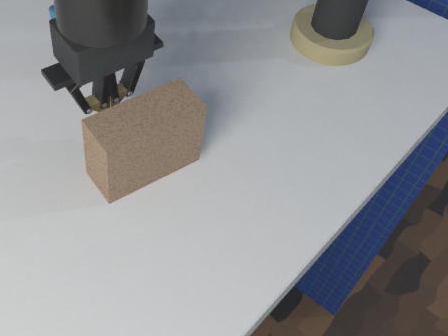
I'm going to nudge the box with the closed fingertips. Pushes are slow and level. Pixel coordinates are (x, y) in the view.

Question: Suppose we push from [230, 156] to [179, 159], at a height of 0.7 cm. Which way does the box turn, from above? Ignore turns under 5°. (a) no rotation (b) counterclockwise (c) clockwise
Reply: b
